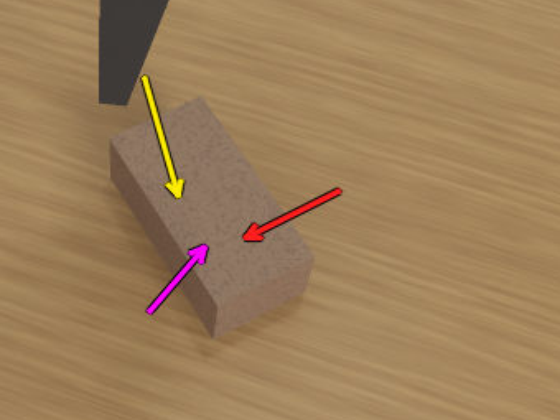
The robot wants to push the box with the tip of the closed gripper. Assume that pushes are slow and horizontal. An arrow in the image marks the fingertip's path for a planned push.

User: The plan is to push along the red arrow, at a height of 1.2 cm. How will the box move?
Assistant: It slides, and turns clockwise by about 20° (seen from above).
